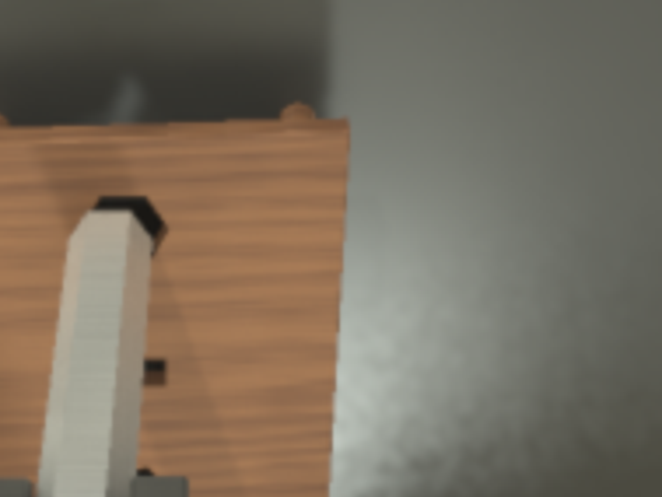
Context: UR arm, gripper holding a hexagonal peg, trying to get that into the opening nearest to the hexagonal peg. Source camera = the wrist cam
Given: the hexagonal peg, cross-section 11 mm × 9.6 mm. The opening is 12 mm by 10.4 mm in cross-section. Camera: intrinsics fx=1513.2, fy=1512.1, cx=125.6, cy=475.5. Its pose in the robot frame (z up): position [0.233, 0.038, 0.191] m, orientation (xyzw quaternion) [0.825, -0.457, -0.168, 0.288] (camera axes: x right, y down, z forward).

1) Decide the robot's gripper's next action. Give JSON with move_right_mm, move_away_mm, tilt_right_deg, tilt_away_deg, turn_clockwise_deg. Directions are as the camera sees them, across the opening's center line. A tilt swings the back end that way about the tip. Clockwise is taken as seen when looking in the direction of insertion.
{"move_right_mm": 1.8, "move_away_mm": -0.7, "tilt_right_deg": 2, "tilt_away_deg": -9, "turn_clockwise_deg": 0}
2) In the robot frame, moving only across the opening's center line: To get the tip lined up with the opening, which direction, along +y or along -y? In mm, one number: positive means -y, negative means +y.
1.2
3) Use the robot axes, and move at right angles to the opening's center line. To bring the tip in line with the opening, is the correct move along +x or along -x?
+x
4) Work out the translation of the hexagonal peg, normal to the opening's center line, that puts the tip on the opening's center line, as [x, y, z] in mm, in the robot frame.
[1.4, -1.2, 0.0]
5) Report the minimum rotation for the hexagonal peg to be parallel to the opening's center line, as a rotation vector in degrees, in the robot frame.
[-2, 8, 0]
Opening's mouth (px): (124, 230)
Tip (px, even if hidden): (110, 238)
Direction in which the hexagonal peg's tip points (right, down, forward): [0.06, -0.74, 0.68]
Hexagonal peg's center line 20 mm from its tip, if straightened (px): (107, 321)
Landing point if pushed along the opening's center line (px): (110, 234)
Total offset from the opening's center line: 1.9 mm
